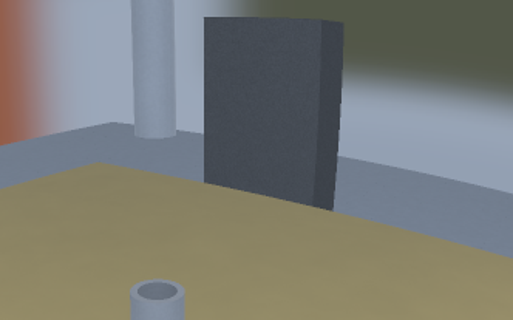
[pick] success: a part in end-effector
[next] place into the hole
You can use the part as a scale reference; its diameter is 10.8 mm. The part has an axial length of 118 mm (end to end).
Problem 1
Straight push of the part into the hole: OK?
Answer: Yes. It's lined up and straight, so guide it straight in.
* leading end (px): (155, 134)
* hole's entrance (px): (157, 290)
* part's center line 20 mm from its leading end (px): (153, 57)
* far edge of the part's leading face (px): (155, 130)
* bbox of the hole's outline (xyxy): [137, 282, 177, 299]
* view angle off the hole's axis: 64 degrees
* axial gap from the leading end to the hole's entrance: 45 mm
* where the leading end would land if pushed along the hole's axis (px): (157, 290)
